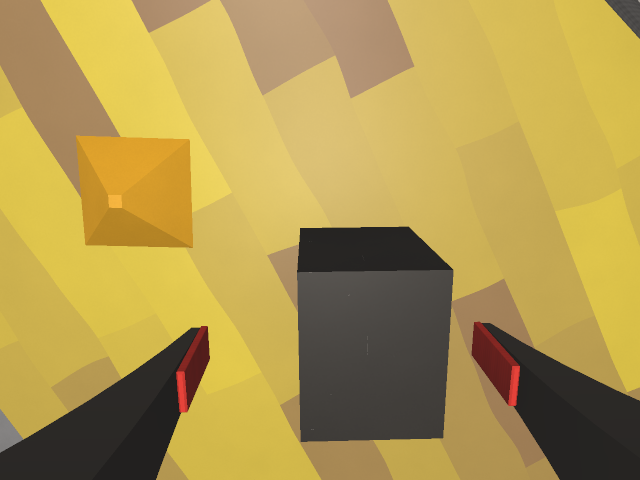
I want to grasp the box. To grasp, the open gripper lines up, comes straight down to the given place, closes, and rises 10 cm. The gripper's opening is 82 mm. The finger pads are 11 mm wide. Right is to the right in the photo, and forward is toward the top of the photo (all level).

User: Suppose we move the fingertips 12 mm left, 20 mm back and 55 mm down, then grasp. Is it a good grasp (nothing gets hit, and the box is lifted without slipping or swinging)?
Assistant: No
